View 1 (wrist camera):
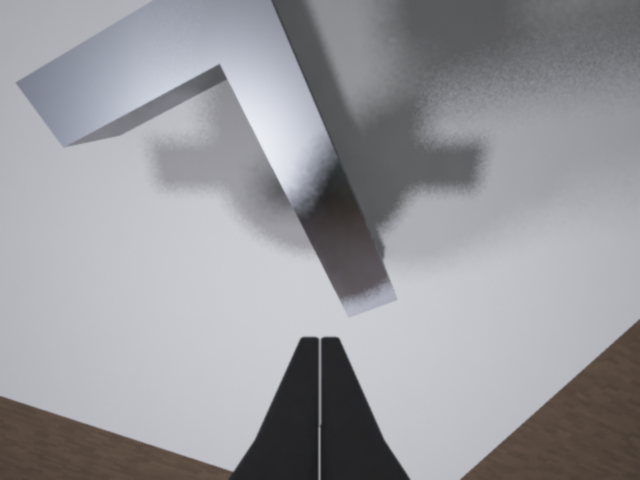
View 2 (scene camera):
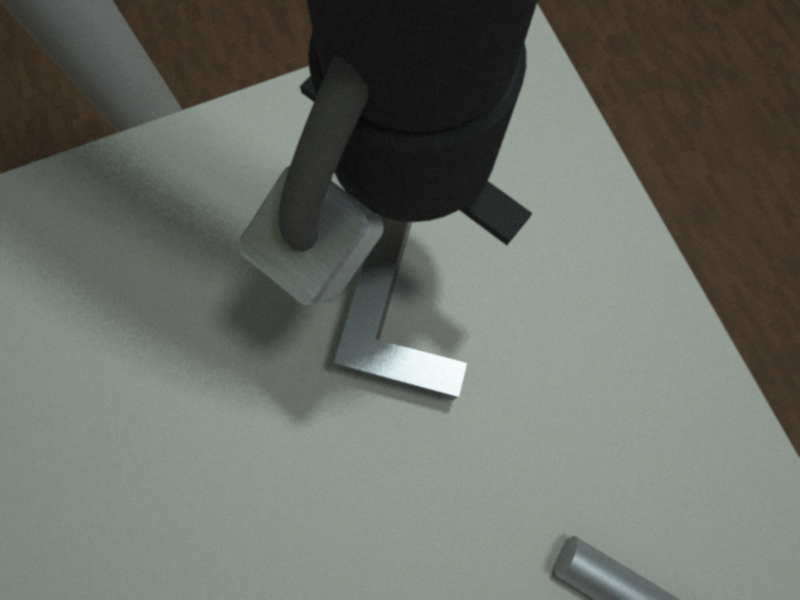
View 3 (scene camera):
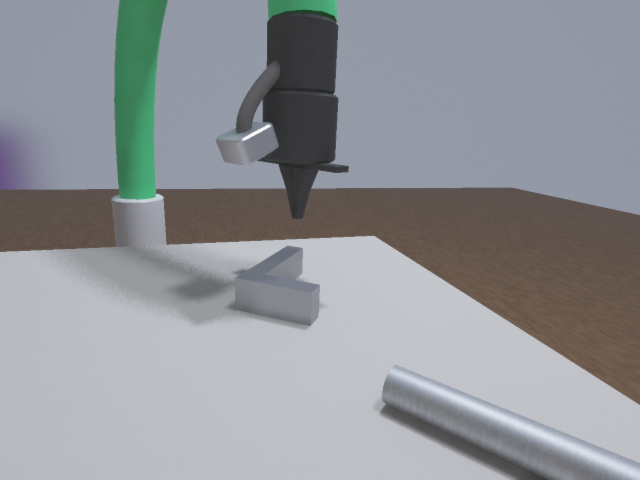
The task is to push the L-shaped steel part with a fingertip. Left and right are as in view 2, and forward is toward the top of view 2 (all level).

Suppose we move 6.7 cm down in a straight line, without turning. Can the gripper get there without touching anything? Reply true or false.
false
